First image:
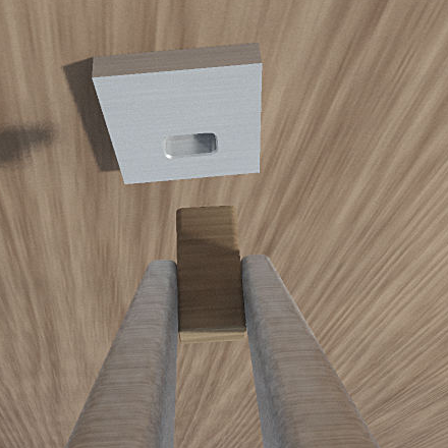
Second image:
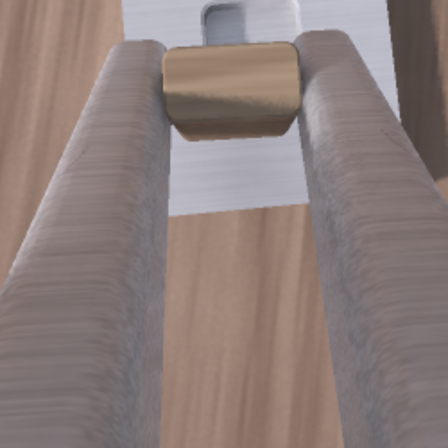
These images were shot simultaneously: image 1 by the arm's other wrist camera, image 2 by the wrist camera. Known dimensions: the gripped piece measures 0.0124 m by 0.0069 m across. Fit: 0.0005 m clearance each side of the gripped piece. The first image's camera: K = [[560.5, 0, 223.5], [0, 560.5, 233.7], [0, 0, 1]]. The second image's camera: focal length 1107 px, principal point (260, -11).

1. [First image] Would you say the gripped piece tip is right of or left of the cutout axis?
right

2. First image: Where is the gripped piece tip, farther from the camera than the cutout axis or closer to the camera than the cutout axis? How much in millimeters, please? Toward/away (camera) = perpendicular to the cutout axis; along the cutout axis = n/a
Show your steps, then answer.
Leading end at (206, 215), cutout at (190, 145)
Gap along the axis ≈ 31.9 mm
Pushed straight in, it lands at (197, 105)
Its miss has a component of 39.7 px closer to the camera
Scale that way ≈ 2.77 px/mm
Offset = 39.7 / 2.77 = 14.3 mm
Final answer: closer, 14.3 mm
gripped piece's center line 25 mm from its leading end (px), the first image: (212, 326)
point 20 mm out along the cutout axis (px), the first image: (194, 208)
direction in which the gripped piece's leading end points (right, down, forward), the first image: [-0.06, -0.85, 0.53]
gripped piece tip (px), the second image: (233, 108)
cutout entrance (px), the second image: (251, 27)
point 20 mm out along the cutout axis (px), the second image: (250, 2)
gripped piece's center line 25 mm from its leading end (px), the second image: (232, 83)
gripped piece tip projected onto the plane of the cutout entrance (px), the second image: (239, 128)

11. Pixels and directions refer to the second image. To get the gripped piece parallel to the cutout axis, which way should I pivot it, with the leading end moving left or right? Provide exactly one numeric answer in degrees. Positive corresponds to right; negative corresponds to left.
1
